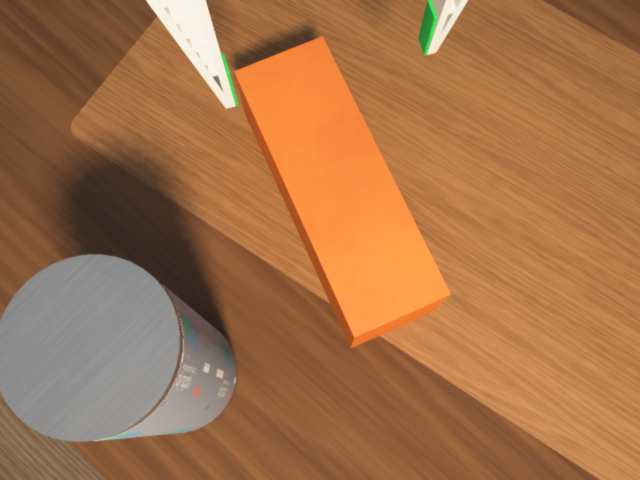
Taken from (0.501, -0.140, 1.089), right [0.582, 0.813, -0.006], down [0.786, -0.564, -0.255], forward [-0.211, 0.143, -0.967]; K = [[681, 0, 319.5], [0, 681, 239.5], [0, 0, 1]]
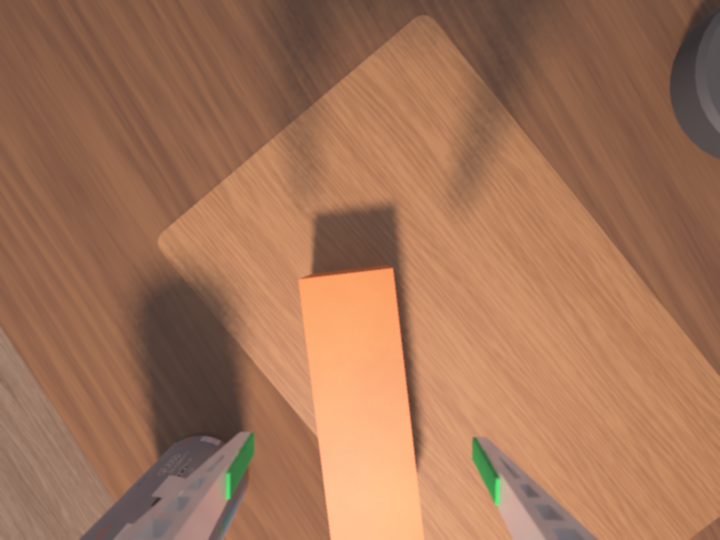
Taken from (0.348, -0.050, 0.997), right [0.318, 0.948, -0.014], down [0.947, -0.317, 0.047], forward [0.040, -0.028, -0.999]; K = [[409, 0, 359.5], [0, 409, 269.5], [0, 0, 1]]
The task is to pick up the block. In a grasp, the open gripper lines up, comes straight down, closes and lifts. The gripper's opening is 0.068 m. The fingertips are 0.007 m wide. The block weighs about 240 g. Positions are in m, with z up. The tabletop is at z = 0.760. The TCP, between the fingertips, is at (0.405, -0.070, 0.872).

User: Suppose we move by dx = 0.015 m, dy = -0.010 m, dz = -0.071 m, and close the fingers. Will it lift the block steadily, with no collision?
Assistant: Yes

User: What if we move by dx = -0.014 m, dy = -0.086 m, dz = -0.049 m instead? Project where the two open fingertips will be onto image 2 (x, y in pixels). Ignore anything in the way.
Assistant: (89, 421) and (243, 424)

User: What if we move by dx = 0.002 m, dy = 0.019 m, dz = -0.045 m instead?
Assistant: (326, 384) and (487, 387)

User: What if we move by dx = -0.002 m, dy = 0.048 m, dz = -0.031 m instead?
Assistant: (390, 362) and (567, 365)
